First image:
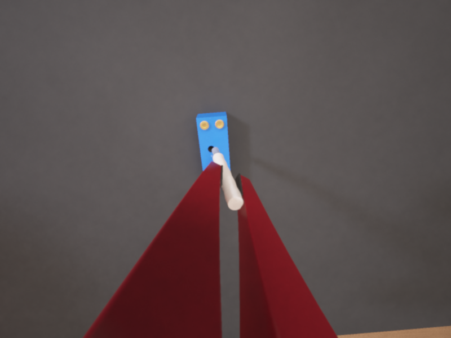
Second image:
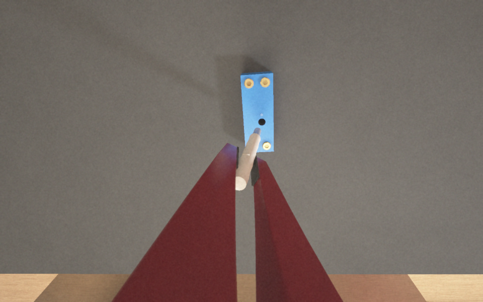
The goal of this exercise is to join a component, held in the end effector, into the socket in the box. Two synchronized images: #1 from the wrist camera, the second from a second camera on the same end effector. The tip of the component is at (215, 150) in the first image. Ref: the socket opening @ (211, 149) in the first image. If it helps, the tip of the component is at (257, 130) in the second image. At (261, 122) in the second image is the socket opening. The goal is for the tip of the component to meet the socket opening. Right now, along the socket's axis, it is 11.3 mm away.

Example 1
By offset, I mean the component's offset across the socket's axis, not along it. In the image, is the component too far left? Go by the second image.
Yes

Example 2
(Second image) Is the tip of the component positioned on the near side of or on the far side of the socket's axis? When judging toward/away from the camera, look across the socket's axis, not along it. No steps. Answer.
far side

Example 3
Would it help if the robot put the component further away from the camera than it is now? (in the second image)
No

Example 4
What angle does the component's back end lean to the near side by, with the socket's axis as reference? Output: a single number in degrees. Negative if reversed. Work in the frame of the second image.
1

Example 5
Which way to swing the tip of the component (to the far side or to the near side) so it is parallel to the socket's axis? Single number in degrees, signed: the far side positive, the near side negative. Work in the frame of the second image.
-1

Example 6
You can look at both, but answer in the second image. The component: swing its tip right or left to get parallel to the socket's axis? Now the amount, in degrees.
left, 8°

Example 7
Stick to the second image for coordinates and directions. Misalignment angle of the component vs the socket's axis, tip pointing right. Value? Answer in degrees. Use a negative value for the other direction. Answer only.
8
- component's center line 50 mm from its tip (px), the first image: (228, 183)
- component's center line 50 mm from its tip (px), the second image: (245, 163)
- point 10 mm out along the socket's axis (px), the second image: (262, 126)
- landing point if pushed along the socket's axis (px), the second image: (257, 125)
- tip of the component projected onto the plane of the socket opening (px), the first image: (215, 145)
